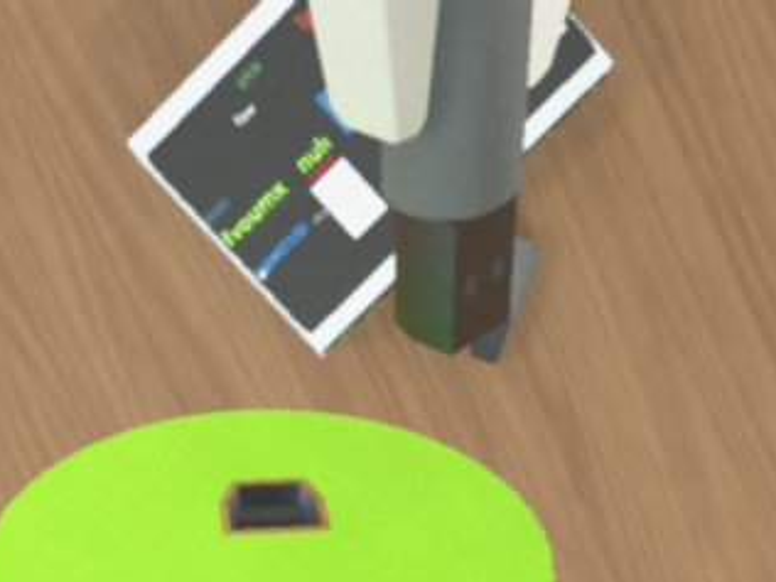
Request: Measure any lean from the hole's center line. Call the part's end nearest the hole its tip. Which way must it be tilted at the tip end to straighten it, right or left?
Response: left
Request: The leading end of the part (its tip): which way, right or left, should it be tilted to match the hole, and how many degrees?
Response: Left, 3°
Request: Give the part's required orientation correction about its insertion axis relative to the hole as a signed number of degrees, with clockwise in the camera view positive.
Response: 41°
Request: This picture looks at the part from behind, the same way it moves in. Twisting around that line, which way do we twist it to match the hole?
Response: Clockwise.
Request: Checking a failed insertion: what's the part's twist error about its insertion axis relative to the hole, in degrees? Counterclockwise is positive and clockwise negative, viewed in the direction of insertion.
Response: 41°
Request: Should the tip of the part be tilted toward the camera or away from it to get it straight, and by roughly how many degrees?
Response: Toward the camera, 4°
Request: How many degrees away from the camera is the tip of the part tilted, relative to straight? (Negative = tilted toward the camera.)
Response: 4°
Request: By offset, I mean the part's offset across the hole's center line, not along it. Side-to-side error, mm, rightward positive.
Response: 15.3 mm
